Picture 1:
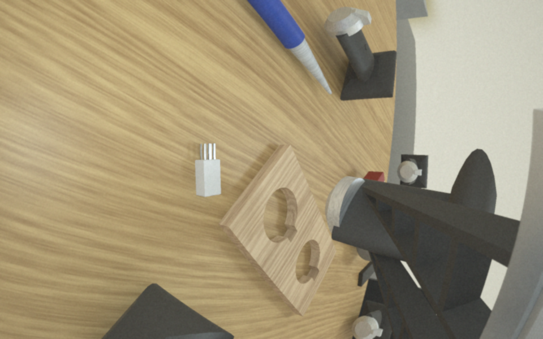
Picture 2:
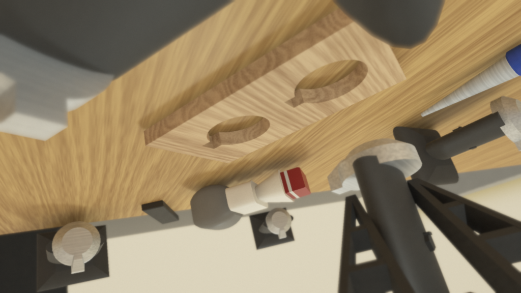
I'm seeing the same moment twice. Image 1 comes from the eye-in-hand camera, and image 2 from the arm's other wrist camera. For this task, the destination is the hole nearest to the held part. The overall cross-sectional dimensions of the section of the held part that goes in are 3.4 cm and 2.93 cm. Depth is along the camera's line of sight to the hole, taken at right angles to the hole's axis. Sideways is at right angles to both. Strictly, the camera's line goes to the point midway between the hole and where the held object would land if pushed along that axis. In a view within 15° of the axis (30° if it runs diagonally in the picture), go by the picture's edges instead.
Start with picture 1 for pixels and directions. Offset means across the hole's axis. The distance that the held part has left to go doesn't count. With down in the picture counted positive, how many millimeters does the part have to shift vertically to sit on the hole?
9.7 mm

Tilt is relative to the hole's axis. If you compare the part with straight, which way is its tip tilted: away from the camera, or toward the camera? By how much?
Away from the camera, 4.2 degrees

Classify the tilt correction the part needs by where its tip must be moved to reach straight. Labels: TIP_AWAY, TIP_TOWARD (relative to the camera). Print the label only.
TIP_TOWARD

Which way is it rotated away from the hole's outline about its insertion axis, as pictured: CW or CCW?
CCW

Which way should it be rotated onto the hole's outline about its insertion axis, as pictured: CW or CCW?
CW

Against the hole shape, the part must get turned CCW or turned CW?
CW

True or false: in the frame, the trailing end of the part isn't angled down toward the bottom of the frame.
False

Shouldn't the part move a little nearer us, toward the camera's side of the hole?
Yes
